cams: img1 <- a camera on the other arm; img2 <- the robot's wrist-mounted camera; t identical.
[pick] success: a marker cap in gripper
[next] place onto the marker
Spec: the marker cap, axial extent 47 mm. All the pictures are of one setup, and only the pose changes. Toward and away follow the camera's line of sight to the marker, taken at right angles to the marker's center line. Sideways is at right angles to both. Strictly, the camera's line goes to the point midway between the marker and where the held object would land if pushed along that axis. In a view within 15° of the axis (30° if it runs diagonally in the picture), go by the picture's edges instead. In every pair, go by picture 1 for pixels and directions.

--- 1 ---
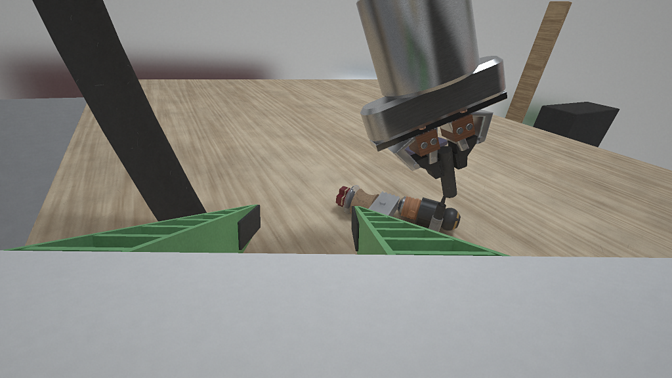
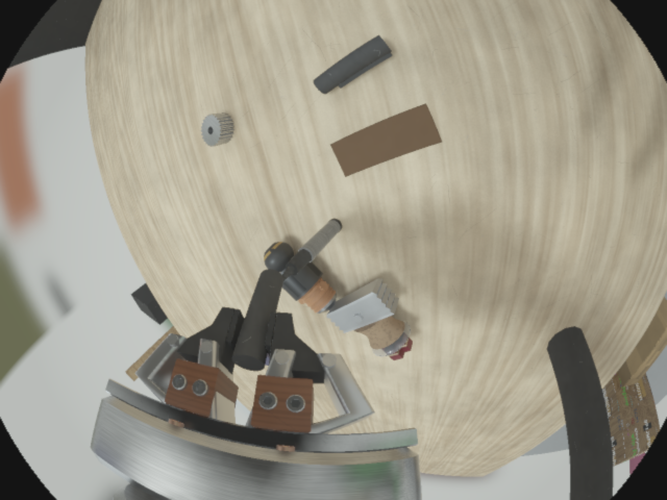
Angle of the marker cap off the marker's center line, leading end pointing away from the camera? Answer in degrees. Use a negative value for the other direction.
+16
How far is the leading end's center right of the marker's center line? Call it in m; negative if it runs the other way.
+0.0039

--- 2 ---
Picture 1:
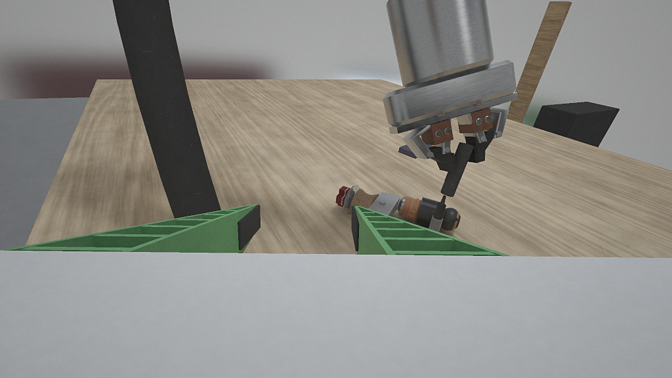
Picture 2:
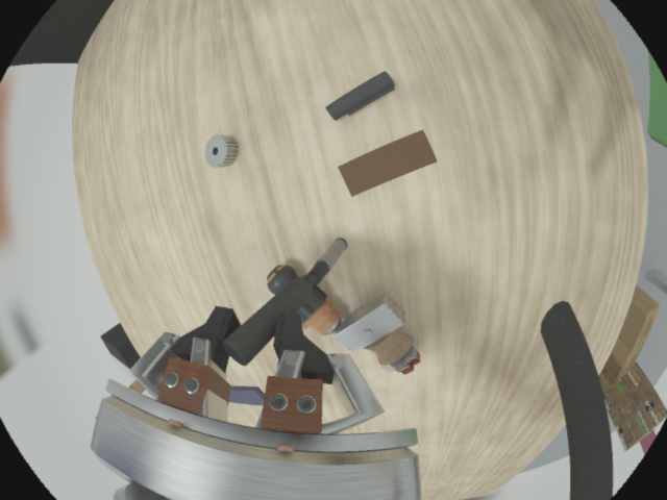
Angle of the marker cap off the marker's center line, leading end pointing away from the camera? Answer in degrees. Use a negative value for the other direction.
-10
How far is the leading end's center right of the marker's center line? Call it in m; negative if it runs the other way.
+0.0014

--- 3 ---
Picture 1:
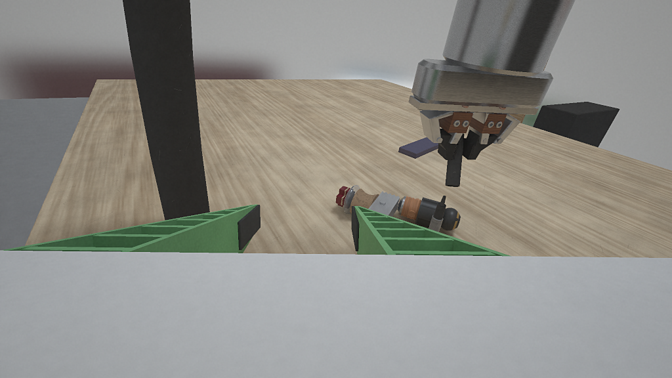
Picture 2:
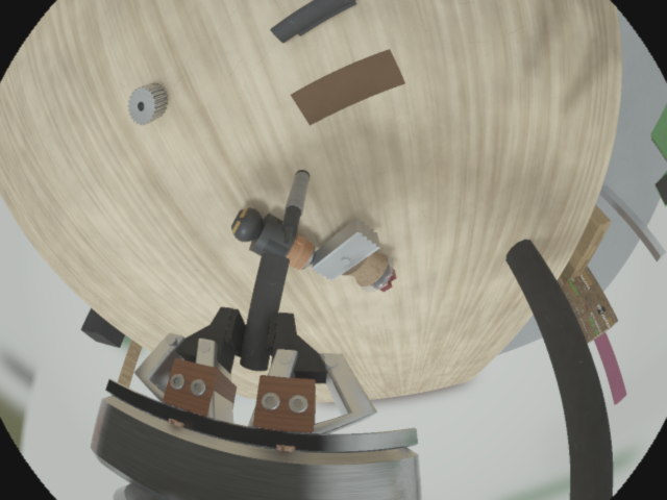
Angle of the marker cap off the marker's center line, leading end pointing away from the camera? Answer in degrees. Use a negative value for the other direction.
-32
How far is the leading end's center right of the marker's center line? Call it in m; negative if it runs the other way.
+0.0036
